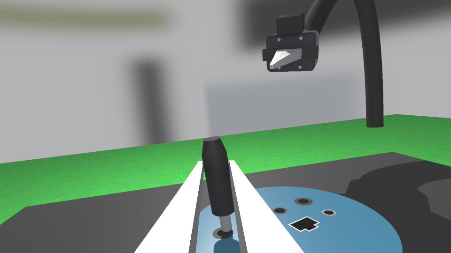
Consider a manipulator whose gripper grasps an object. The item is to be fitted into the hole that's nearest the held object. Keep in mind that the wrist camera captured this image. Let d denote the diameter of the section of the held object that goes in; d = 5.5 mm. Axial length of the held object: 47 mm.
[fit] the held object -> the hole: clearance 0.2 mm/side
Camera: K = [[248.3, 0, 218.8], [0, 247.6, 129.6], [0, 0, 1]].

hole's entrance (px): [223, 232]
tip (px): [227, 229]
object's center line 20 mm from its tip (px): [220, 193]
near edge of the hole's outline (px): [223, 236]
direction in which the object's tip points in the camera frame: [0.16, 0.97, 0.20]
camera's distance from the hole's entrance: 13.2 cm
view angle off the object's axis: 56.5°
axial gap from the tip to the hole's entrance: 0.3 mm
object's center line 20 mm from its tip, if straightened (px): [223, 191]
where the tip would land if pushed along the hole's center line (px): [227, 230]

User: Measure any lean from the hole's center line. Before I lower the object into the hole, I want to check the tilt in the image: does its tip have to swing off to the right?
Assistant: No

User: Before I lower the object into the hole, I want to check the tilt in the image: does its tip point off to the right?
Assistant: Yes

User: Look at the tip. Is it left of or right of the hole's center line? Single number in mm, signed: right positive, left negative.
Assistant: 2.1

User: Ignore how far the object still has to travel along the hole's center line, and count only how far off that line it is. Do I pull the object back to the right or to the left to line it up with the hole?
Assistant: left

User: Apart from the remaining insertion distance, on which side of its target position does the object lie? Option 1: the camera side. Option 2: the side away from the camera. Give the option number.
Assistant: 2

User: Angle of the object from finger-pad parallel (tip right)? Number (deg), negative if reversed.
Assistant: 8.1
